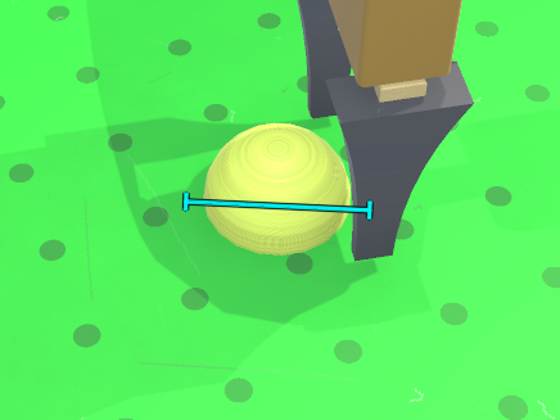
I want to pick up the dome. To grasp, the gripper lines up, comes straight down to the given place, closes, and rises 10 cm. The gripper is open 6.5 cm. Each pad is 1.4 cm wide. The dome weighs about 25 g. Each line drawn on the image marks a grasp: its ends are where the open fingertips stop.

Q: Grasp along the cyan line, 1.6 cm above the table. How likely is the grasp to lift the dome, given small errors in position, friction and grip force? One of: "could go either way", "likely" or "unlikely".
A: unlikely
